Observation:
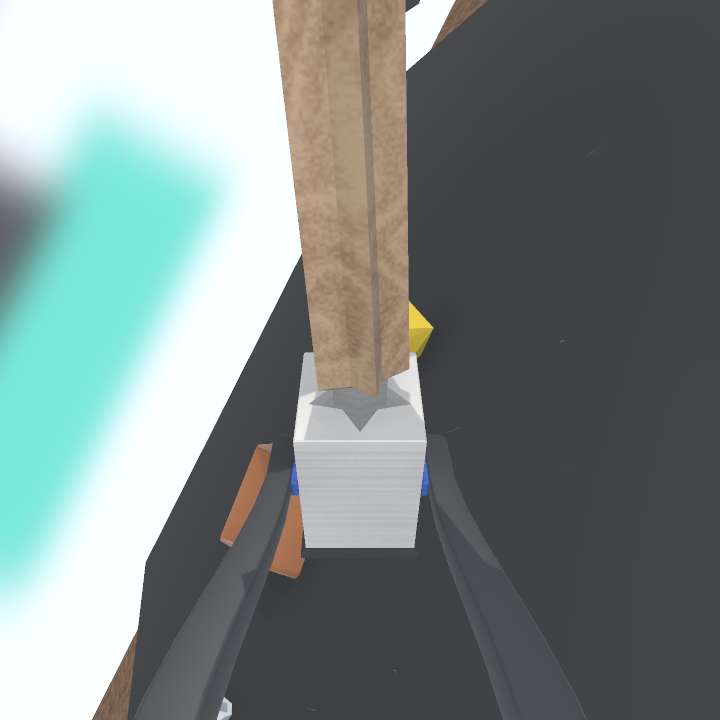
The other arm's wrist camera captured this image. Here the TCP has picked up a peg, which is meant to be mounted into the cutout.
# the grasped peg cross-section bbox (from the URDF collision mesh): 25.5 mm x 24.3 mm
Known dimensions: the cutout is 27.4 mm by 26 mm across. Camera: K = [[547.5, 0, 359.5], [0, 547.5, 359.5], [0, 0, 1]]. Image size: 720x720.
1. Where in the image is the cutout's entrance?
(359,392)
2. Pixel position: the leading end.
(359,375)
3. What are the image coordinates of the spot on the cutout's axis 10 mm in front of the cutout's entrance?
(359,364)
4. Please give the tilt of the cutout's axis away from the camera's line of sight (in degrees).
46
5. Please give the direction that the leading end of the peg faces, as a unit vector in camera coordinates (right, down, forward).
[0.06, 0.85, 0.52]
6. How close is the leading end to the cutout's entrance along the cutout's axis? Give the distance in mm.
3.9 mm
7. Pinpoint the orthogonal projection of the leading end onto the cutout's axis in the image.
(359,381)
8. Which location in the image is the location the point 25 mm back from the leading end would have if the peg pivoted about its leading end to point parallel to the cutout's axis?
(359,298)
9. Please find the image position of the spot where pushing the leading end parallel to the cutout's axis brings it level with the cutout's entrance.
(359,385)
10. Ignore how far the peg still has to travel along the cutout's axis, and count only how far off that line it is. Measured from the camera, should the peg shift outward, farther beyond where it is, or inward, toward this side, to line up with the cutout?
Inward
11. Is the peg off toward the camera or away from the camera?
away from the camera
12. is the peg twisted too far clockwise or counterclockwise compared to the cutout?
counterclockwise
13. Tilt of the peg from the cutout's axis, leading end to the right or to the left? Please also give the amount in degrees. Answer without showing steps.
3° right
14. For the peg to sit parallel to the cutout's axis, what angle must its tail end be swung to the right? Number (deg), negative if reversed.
3
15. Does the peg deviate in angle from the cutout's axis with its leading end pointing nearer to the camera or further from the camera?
nearer
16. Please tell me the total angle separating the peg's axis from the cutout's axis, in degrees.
10
